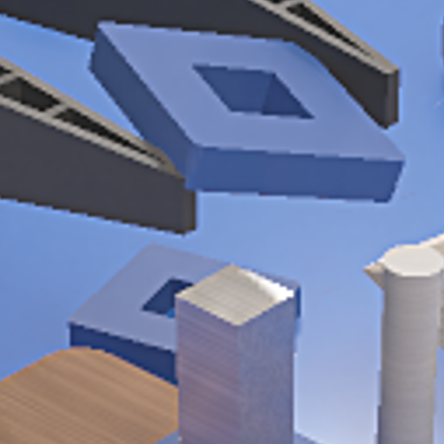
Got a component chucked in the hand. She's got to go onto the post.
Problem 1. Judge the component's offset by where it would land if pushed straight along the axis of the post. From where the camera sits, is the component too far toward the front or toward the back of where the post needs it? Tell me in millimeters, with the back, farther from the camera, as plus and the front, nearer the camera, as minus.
-5.9 mm
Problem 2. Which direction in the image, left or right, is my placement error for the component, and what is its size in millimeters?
Right, 1.1 mm
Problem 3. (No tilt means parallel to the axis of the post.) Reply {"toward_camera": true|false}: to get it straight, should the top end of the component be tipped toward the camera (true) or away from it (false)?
{"toward_camera": true}
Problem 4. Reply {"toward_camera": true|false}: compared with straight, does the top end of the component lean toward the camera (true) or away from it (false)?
{"toward_camera": false}
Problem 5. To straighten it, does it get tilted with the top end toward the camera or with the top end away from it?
Top toward
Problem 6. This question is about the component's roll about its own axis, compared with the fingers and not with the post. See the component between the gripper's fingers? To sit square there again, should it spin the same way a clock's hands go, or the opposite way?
It should spin the opposite way to a clock's hands, by 23°.
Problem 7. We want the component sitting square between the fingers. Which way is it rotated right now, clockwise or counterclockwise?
Right now it's rotated clockwise, by 23°.
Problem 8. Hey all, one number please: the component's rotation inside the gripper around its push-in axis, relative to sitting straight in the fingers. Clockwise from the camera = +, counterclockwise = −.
23°
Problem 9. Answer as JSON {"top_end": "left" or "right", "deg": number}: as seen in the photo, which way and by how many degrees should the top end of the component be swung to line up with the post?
{"top_end": "left", "deg": 16}
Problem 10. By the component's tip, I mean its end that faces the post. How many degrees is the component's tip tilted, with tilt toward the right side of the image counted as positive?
-16°
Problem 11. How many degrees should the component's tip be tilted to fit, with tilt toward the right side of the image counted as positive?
16°
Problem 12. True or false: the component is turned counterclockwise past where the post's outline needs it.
False
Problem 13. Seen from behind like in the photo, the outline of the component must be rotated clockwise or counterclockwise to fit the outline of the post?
counterclockwise
